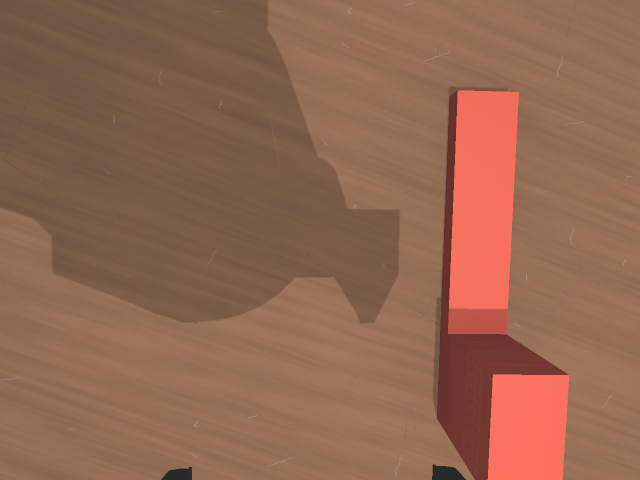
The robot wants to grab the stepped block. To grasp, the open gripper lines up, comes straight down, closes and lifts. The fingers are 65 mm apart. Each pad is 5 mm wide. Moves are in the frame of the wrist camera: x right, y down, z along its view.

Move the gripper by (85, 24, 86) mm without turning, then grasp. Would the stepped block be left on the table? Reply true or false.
false
